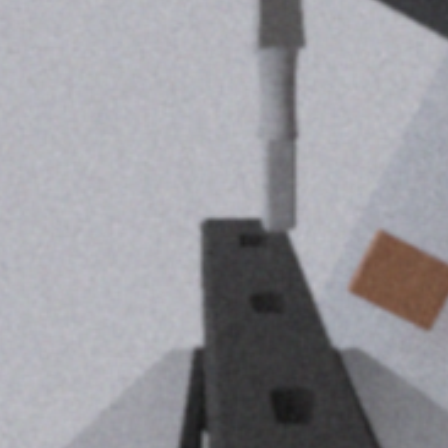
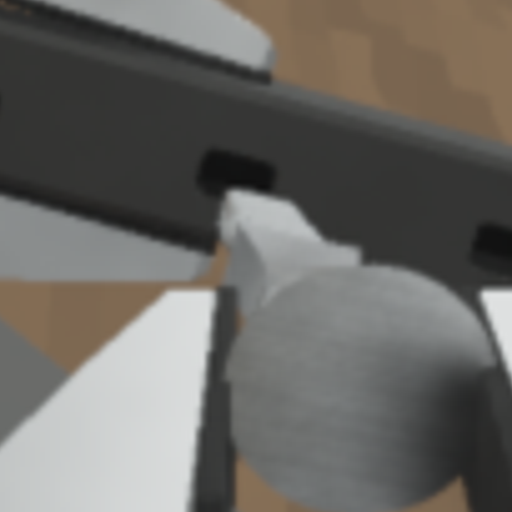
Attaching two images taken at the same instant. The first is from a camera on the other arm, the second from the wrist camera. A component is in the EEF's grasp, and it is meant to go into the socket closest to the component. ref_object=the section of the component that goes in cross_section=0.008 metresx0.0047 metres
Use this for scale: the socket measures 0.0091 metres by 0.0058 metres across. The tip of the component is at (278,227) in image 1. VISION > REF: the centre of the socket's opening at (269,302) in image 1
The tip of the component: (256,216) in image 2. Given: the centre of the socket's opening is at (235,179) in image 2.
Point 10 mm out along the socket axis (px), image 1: (270,243)
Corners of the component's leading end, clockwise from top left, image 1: (261,223), (289,222), (296,230), (266,231)
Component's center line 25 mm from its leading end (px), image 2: (287,266)
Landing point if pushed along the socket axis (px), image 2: (257,198)
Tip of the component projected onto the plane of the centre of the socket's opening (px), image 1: (277,295)

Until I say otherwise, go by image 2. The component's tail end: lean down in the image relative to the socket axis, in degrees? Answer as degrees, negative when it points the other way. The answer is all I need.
1

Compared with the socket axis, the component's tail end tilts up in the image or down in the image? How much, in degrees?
1° down

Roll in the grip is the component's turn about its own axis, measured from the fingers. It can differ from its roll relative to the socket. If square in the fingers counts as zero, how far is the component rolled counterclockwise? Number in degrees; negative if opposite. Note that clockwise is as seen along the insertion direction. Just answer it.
-15

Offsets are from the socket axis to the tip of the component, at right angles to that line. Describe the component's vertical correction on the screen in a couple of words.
Move it up

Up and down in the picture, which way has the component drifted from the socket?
Down

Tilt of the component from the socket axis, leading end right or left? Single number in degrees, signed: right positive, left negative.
-7

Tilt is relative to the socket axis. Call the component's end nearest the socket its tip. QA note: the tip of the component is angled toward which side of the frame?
Left

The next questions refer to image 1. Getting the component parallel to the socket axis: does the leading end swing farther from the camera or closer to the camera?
Farther

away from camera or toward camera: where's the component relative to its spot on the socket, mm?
away from camera, 3 mm
